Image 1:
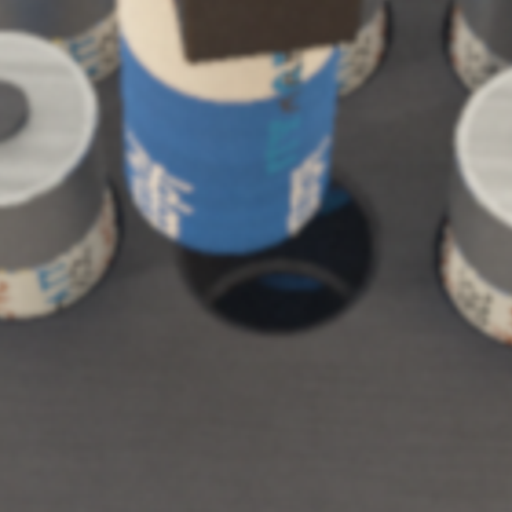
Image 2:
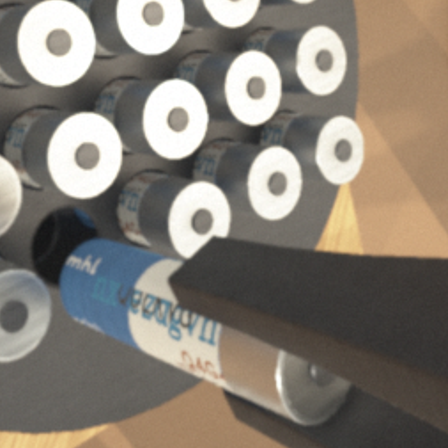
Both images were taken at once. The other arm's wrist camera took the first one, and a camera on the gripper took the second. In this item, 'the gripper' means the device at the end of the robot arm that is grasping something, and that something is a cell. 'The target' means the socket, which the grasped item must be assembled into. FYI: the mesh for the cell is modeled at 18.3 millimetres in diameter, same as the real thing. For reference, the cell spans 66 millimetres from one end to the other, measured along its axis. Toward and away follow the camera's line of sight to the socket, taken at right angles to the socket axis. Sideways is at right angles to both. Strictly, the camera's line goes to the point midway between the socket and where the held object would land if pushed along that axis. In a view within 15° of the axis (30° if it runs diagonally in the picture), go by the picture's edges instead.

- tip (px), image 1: (227,165)
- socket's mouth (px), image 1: (278,241)
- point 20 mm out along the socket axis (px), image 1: (275,139)
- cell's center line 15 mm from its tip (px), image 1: (229,77)
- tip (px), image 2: (94,280)
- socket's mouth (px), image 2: (67,246)
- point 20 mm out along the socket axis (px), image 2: (110,263)
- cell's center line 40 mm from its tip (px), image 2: (214,324)
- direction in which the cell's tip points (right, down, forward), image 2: [-0.58, 0.05, 0.81]
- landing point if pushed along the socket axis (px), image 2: (55,263)
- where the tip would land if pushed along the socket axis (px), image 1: (233,261)

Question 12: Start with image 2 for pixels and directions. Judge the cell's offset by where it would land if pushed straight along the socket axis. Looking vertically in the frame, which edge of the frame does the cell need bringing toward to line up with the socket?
The top edge

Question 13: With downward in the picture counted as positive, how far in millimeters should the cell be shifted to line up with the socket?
-5 mm

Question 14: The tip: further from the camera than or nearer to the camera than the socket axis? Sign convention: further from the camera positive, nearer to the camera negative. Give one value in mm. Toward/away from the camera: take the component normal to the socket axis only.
-1

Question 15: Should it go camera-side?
No.

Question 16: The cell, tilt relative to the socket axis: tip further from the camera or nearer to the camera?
nearer

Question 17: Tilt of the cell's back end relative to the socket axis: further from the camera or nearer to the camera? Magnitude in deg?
further, 1.6 degrees

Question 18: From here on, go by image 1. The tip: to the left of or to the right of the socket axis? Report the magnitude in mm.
left, 4 mm
